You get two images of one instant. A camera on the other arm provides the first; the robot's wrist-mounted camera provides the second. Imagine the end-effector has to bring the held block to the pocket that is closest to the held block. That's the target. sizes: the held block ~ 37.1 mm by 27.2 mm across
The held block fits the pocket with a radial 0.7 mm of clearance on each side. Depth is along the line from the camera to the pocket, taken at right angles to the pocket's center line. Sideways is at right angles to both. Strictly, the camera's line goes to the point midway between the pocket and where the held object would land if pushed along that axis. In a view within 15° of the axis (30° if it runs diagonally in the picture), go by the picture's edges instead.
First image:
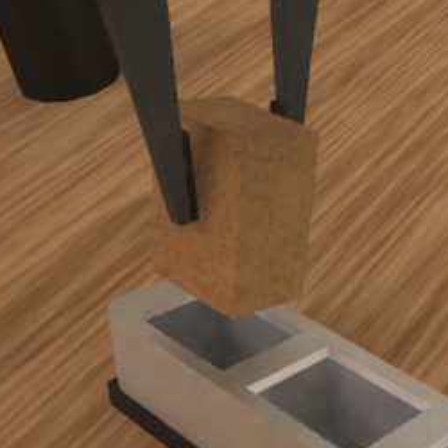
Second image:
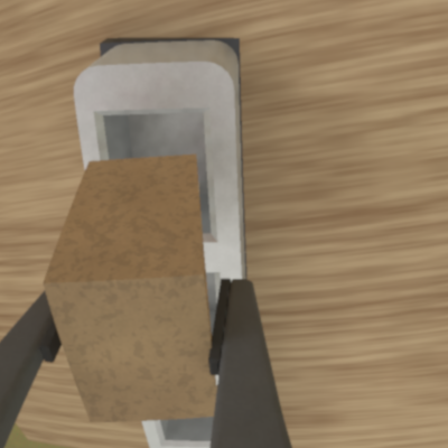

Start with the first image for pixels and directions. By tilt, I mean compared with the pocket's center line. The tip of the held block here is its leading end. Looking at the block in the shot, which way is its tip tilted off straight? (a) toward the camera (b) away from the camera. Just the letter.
a
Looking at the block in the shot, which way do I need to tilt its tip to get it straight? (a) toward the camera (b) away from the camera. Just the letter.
b
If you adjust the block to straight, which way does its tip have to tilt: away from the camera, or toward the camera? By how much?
Away from the camera, 4 degrees
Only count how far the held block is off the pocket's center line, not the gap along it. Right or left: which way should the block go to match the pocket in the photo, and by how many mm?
Left, 3 mm
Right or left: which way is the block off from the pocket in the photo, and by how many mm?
Right, 3 mm
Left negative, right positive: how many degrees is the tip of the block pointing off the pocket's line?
-6°
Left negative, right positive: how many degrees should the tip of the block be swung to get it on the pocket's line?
6°
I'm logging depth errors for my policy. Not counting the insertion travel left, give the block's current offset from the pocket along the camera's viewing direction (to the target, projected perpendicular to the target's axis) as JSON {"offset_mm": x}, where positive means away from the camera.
{"offset_mm": -4}
